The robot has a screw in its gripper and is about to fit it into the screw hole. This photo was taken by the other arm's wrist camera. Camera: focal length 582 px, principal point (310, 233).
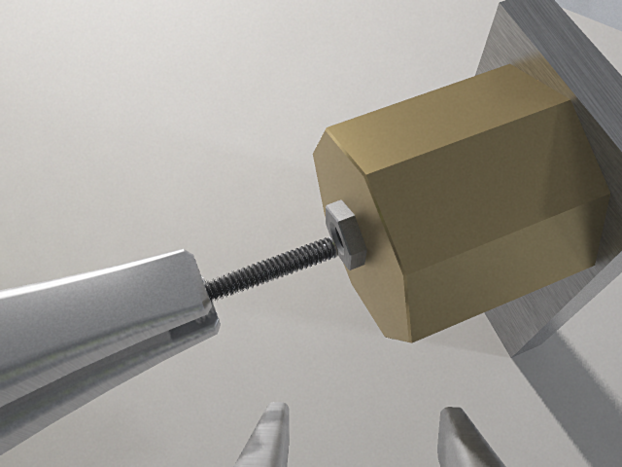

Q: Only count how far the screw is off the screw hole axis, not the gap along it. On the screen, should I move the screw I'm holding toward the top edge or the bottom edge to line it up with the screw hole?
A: top
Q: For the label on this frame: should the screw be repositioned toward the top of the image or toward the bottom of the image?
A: Top
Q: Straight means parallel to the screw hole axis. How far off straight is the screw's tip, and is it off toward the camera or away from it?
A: 5°, away from the camera
